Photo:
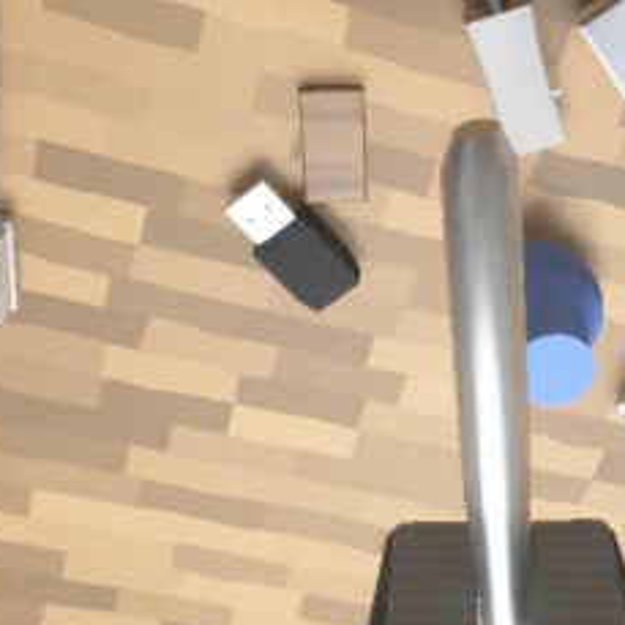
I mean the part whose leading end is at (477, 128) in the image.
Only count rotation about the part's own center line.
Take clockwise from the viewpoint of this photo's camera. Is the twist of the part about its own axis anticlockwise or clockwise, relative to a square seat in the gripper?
Clockwise

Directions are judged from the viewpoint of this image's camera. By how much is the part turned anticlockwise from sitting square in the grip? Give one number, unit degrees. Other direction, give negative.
-22

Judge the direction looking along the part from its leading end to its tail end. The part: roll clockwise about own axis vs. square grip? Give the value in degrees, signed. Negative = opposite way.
22

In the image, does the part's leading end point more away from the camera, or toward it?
Toward
